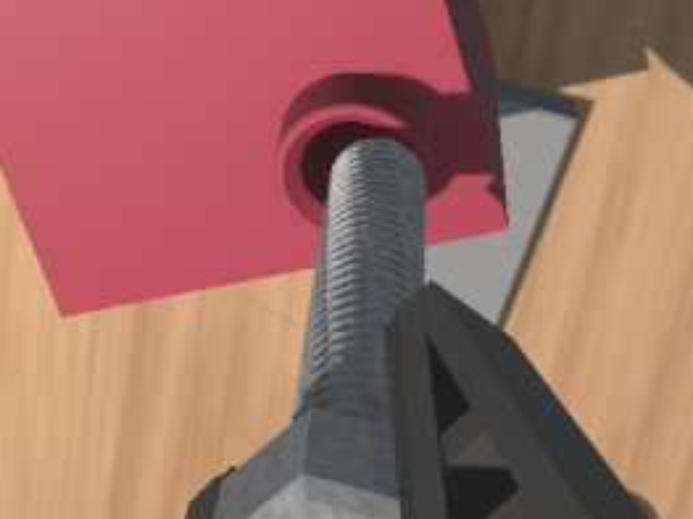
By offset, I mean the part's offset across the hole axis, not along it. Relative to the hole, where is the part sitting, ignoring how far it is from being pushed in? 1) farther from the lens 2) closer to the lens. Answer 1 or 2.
2
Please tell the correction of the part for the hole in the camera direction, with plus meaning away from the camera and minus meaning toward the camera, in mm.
+2 mm
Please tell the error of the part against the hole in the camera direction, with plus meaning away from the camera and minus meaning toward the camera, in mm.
-2 mm
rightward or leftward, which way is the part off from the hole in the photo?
rightward
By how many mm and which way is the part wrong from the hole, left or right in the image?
3 mm right
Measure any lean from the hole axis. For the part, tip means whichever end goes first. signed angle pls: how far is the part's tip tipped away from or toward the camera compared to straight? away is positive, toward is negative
+3°
